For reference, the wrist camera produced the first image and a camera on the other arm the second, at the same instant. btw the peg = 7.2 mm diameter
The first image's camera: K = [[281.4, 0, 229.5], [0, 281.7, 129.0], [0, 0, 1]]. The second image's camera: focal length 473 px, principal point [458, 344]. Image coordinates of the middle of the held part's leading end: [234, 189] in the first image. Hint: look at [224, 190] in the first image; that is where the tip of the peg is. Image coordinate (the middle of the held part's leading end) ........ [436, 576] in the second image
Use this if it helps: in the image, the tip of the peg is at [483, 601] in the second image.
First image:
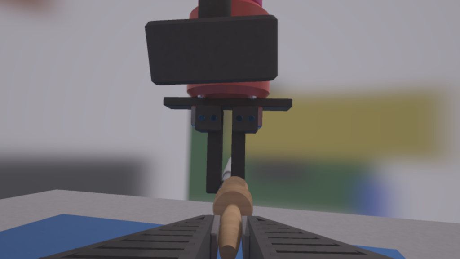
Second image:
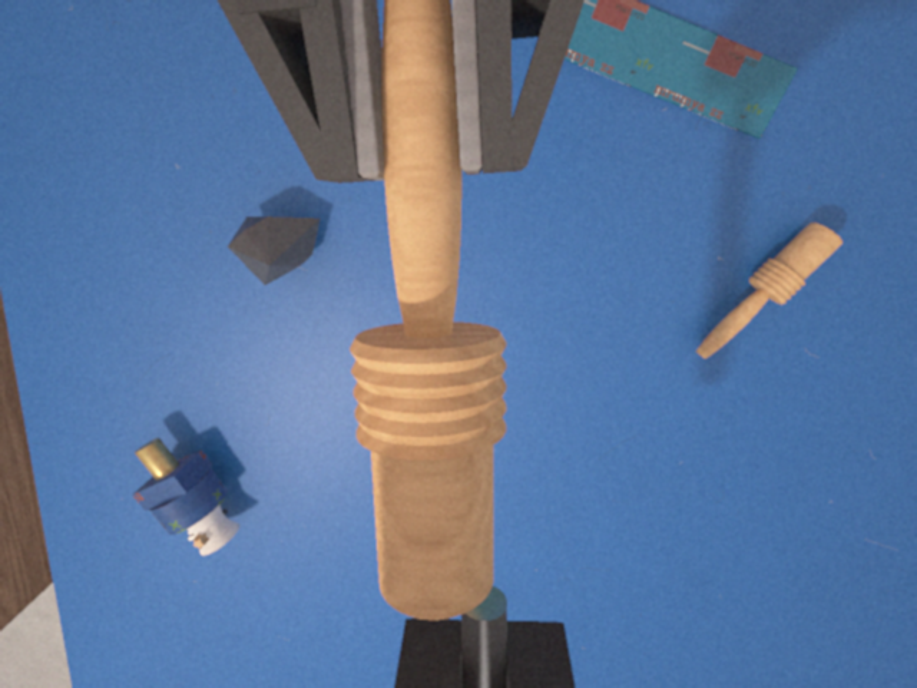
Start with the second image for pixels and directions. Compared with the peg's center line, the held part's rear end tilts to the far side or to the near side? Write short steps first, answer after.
If it were straight, the held part would be seen about 49° from end-on
It's seen about 51° from end-on
Its rear end leans 51 - 49 = 2° to the far side, so its leading end points to the near side
So: far side
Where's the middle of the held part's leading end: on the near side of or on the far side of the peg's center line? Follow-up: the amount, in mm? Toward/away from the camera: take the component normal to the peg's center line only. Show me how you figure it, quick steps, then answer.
The second image: leading end at [436, 576], peg at [483, 601]
The first image: leading end at [234, 189], peg at [224, 190]
Let g be the gap along the axis, d the offset away from the second image's camera, and s the offset to the right in the second image
s ≈ -7.0 mm
In the second image it looks 3.0 mm out along the axis: 0.72 g + 0.69 d + 0.04 s = 3.0
In the first image it looks -2.4 mm out along the axis: 0.24 g + 0.92 d + 0.31 s = -2.4
Solving: g = 6.4 mm, d = -1.9 mm
So: 1.9 mm to the near side
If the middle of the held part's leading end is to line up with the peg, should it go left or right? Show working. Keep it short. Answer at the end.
Leading end at [436, 576], peg at [483, 601]
Gap along the axis ≈ 6.5 mm
Pushed straight on, it lands at [438, 613]
Its miss has a component of 46.0 px left
Scale that way ≈ 6.6 px/mm
Offset = 46.0 / 6.6 = 7.0 mm
So: right
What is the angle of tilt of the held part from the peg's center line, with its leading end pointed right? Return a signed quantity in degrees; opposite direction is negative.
0
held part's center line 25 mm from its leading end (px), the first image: [233, 202]
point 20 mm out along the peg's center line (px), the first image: [222, 198]
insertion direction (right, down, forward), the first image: [0.05, -0.02, 1.00]
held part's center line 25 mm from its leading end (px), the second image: [431, 414]
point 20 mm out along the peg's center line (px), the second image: [483, 486]
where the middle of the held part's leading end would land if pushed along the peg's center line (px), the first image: [235, 186]
